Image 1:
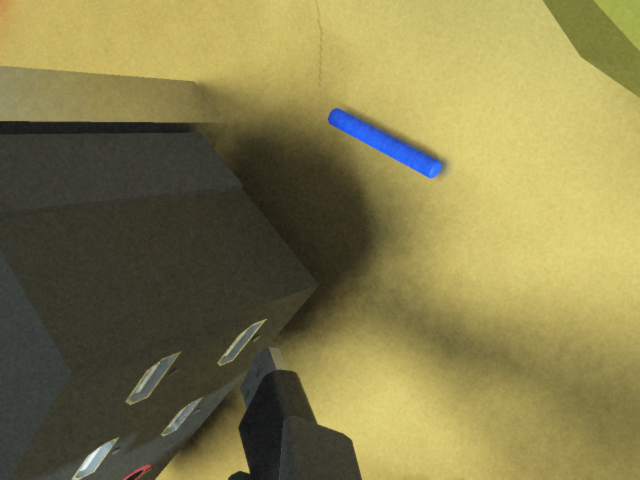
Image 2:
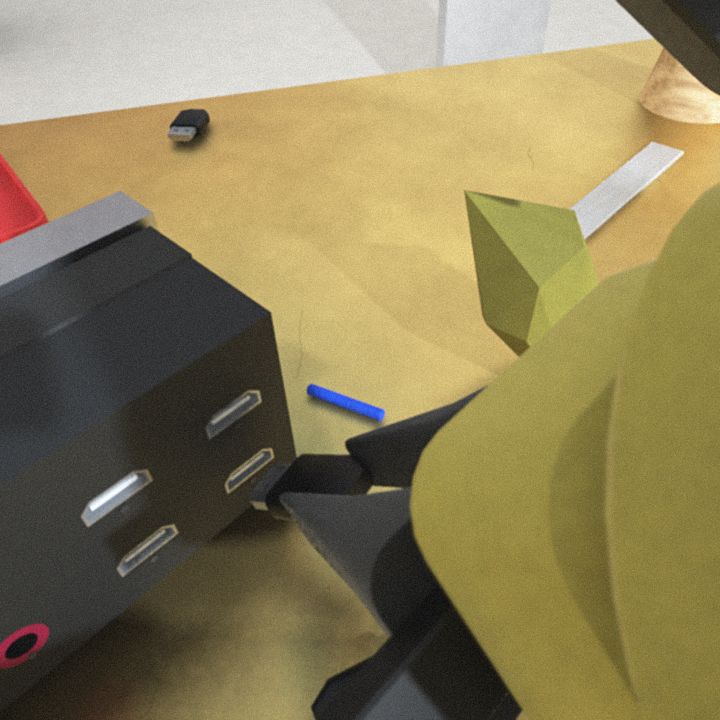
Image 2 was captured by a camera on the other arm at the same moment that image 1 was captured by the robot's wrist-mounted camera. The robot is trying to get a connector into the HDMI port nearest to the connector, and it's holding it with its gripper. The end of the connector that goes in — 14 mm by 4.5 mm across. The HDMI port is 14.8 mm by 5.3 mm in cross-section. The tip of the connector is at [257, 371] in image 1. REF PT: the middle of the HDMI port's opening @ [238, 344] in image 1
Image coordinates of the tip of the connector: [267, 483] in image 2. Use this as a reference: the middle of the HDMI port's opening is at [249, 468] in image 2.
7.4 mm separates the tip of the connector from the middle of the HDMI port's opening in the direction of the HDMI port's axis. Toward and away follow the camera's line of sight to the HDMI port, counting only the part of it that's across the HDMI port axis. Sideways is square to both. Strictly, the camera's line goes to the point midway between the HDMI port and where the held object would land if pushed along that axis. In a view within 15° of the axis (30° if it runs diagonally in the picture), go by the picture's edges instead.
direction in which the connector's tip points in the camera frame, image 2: [-0.73, 0.09, 0.67]
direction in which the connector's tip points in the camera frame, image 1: [-0.31, -0.51, 0.80]
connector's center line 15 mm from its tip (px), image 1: [275, 424]
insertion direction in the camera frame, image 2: [-0.72, -0.48, 0.50]
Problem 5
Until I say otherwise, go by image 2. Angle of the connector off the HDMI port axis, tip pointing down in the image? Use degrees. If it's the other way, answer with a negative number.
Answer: +22
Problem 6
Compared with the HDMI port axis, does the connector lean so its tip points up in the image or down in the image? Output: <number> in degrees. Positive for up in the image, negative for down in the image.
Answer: -22
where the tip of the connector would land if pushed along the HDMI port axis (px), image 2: [249, 467]
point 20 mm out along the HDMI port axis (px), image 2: [298, 513]
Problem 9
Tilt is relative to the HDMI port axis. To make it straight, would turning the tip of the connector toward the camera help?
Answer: Yes
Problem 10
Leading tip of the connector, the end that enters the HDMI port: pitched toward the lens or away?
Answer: Away
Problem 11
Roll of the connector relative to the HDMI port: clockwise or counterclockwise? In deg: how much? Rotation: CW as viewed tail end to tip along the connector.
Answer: 0 deg
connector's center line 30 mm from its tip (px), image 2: [349, 489]
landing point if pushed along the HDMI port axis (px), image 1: [238, 344]
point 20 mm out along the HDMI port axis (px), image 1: [291, 419]
